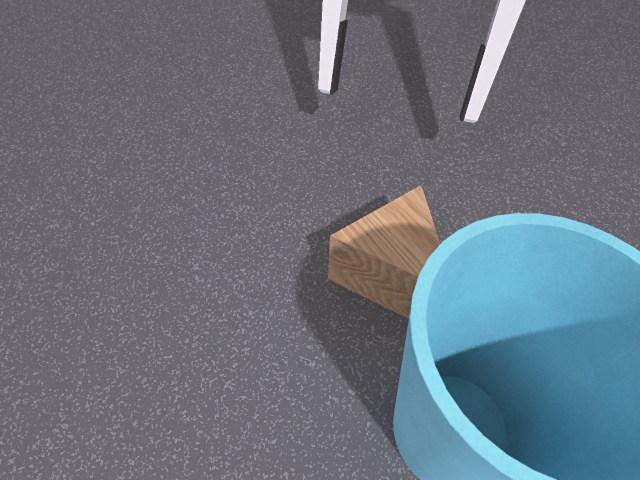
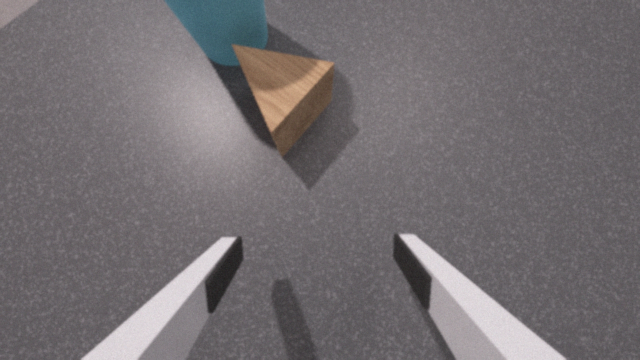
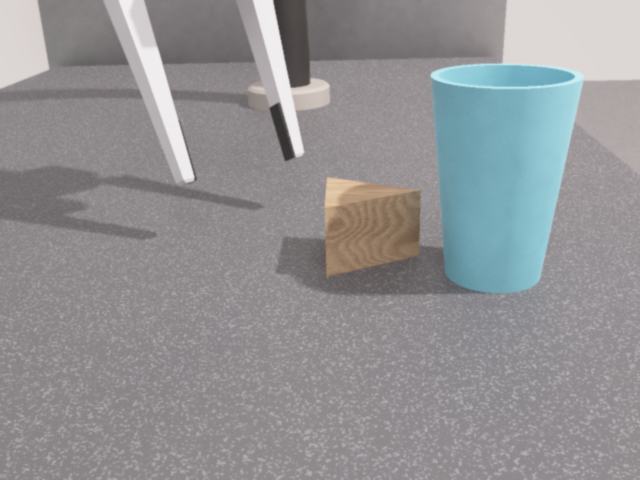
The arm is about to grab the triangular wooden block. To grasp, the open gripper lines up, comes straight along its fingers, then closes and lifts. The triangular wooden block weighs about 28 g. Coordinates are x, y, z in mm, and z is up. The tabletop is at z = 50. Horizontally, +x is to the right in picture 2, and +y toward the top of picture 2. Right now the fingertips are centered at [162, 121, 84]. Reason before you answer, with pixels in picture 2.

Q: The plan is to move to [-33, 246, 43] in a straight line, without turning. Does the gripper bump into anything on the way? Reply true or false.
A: Path of the gripper's tip: [318, 246] to [45, 65]
Height above the table: 34 mm to -7 mm
After 182 mm, a finger hits the table at [36, 102].
Answer: true
